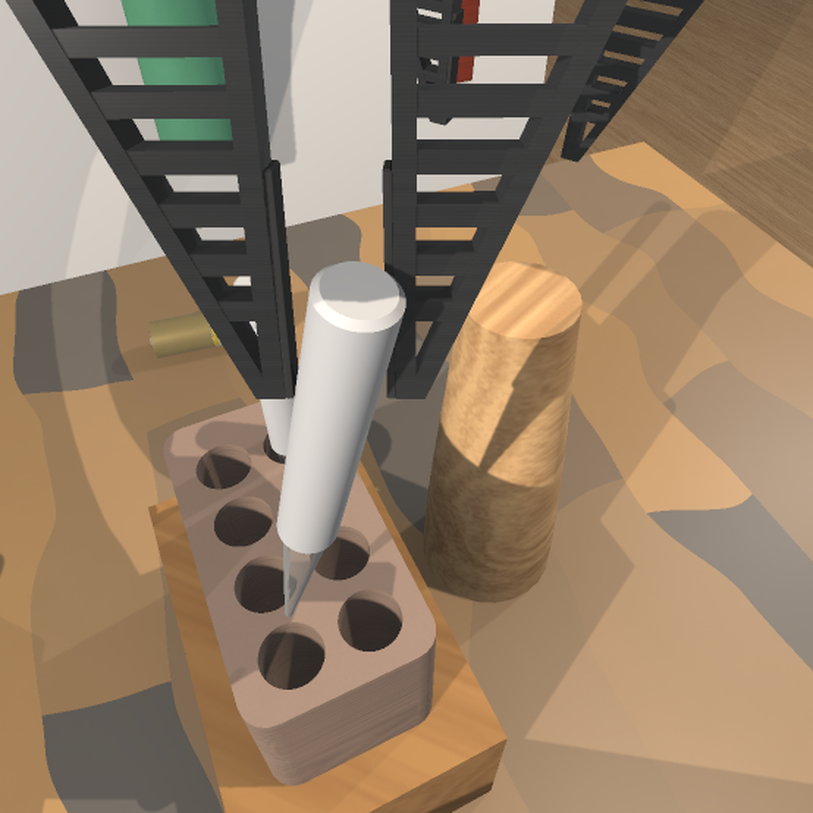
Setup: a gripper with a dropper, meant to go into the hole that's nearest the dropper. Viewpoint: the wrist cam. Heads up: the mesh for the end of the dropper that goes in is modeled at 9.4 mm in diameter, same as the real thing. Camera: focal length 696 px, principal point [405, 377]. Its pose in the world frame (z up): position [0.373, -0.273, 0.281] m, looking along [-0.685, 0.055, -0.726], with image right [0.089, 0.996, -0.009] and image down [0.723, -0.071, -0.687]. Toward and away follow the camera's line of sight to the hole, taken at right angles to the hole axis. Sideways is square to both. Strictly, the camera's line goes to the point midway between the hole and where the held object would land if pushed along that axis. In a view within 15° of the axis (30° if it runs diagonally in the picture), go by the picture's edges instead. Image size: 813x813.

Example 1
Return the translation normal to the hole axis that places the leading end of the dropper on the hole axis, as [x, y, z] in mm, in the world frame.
[6.0, -0.5, 0.0]
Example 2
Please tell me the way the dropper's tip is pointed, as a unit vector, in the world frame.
[-0.11, -0.20, -0.97]
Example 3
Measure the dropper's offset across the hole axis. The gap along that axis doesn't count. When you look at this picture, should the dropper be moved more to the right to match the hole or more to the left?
left
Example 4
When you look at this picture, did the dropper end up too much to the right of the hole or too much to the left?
right
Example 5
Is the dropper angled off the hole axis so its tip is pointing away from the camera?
Yes
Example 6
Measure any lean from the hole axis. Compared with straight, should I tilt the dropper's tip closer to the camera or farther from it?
Closer to the camera.
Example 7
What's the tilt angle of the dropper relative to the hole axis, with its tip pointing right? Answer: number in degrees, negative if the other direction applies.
-9
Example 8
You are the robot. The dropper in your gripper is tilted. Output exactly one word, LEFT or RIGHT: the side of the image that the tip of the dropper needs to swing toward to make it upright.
RIGHT
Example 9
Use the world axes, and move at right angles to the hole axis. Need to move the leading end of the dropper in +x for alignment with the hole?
Yes
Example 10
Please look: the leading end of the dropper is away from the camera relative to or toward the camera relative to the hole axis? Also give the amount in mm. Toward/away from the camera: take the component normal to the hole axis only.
6 mm away
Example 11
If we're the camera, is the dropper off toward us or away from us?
away from us
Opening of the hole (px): [291, 655]
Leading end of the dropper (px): [288, 613]
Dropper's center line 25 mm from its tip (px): [297, 572]
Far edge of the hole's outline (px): [282, 624]
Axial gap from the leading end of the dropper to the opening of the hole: 10 mm
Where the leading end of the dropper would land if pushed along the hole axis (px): [294, 630]
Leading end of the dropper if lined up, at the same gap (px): [286, 637]
